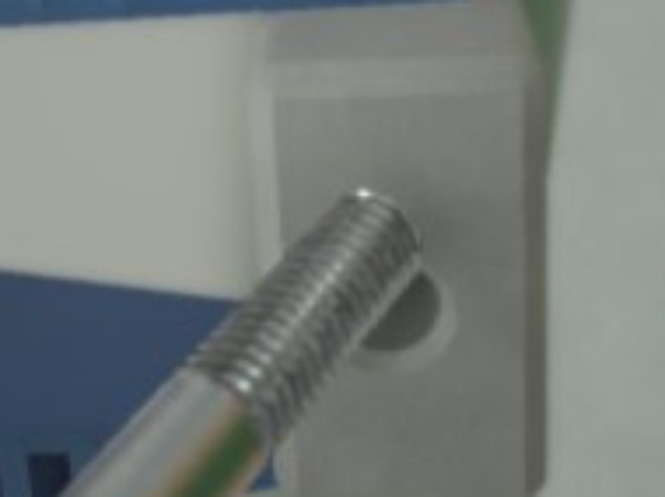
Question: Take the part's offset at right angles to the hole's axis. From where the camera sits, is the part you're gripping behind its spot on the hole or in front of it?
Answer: In front

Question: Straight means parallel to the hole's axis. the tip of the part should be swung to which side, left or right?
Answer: left

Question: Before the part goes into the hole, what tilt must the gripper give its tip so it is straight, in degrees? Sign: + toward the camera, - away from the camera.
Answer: -8.8°
